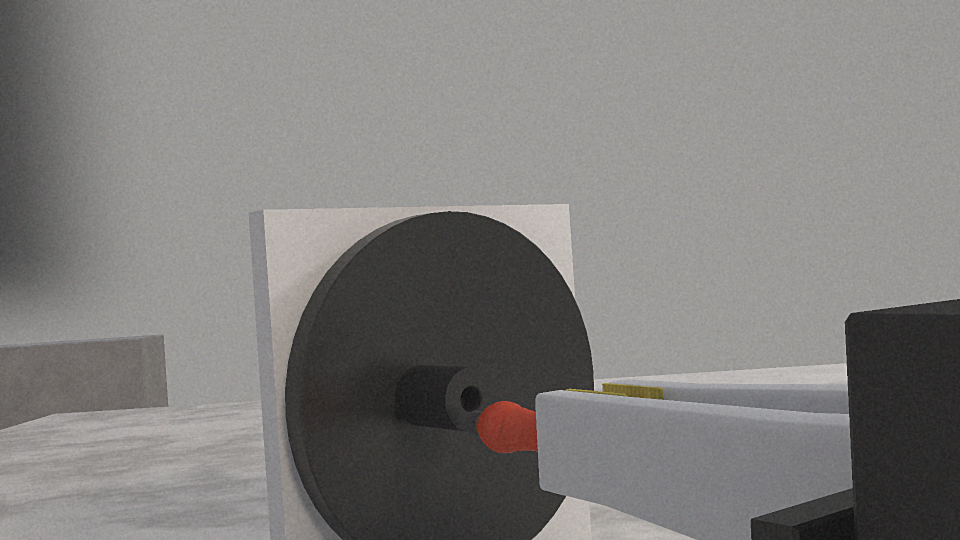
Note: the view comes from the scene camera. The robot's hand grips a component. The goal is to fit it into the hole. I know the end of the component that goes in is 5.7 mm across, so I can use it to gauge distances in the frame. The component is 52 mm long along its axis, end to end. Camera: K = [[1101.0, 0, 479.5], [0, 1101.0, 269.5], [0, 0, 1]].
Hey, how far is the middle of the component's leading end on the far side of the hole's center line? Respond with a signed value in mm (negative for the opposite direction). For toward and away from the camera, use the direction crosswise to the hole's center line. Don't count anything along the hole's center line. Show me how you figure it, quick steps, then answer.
Tip at (474,422), hole at (471,399)
Gap along the axis ≈ 5.1 mm
Pushed straight in, it lands at (461,421)
Its miss has a component of 7.8 px to the near side
Scale that way ≈ 3.34 px/mm
Offset = 7.8 / 3.34 = 2.3 mm
So: -2.3
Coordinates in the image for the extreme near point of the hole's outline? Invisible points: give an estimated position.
(461,398)
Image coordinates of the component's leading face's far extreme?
(483,423)
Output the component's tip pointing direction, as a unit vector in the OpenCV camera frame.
[-0.62, 0.02, 0.78]
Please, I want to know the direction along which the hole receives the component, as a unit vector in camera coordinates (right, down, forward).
[-0.61, 0.05, 0.79]
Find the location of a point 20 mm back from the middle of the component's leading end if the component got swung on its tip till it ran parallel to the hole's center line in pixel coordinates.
(529,428)
